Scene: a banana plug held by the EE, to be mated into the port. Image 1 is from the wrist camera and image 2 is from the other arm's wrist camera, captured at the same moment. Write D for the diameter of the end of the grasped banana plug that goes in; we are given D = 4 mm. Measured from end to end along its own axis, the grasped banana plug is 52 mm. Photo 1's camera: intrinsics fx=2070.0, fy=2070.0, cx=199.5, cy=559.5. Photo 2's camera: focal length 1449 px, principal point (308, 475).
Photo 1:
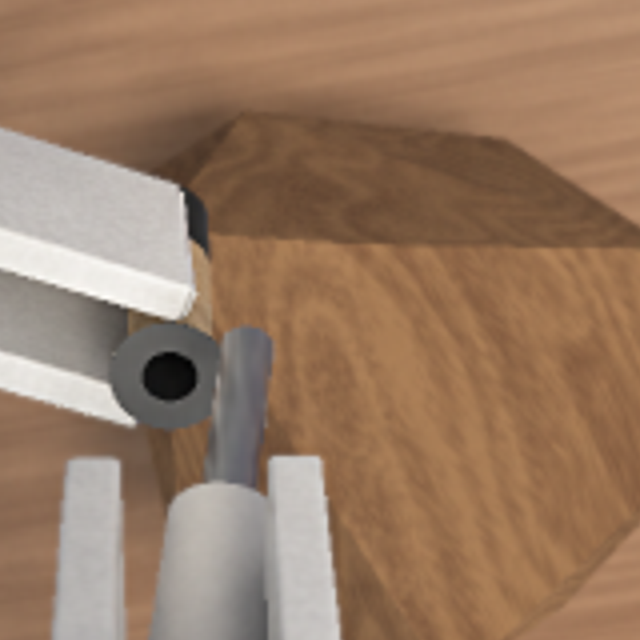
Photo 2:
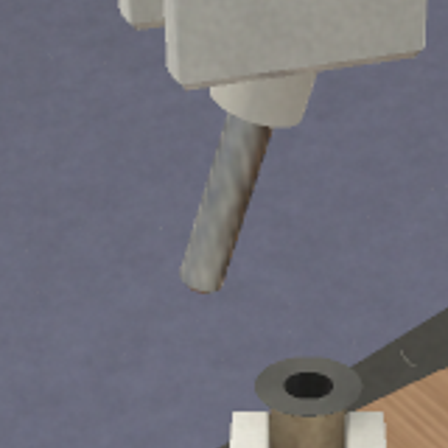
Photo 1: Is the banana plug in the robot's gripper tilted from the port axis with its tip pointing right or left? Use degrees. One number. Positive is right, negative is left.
7
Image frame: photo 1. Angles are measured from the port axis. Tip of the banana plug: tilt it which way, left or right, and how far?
7° to the left
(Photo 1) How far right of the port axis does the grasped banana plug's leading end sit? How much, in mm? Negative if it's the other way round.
6.2
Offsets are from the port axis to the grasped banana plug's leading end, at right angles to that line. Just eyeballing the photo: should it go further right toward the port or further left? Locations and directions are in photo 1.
It should go further left.
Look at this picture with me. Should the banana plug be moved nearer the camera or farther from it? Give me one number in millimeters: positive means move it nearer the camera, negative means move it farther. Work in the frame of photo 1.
-8.0 mm
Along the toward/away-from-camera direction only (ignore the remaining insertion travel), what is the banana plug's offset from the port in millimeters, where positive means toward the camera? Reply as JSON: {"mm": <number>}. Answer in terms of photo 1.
{"mm": 8.0}
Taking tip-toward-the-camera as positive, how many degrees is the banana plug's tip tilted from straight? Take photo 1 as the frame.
16 degrees
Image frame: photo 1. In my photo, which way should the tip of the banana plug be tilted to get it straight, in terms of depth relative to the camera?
Away from the camera
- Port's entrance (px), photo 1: (169, 376)
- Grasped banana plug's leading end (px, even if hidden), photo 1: (248, 340)
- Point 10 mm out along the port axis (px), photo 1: (169, 440)
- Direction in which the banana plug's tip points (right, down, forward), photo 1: [0.11, -0.77, 0.63]
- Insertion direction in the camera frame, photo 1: [-0.01, -0.57, 0.82]
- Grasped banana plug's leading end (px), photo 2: (199, 284)
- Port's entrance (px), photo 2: (308, 385)
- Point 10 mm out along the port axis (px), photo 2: (308, 290)
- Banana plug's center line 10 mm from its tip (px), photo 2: (229, 187)
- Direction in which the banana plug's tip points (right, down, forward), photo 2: [-0.30, 0.75, 0.59]
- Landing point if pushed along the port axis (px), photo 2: (203, 369)
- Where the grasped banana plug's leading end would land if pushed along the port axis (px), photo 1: (245, 285)
